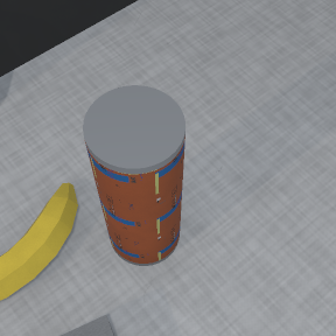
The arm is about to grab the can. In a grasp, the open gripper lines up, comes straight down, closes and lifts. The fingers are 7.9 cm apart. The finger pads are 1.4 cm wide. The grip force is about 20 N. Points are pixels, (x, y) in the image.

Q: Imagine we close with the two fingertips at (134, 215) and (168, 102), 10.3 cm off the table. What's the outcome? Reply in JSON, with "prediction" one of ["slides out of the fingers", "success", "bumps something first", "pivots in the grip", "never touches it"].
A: {"prediction": "success"}
